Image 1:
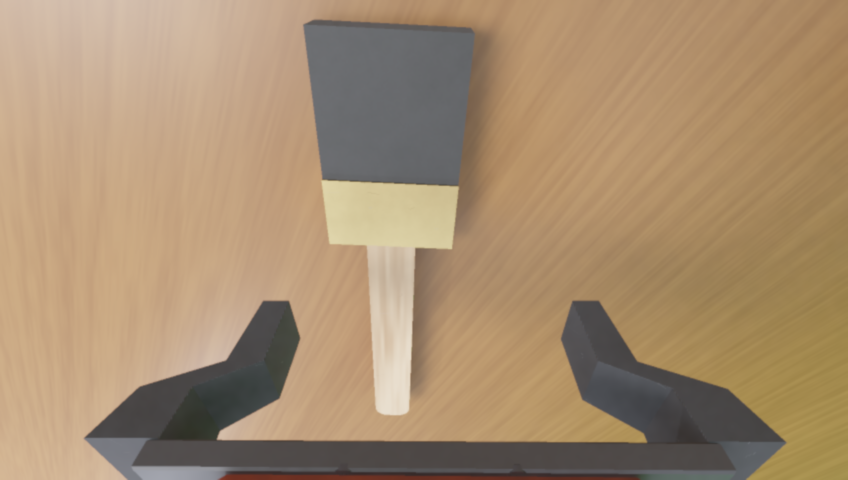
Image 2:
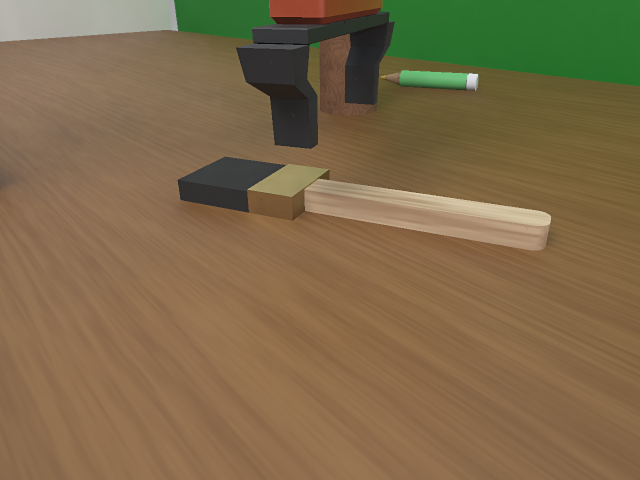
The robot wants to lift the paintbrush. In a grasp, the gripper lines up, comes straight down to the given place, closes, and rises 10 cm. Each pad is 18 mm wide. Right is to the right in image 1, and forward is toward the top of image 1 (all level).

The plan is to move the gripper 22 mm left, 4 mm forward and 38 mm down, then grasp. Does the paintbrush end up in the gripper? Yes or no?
Yes
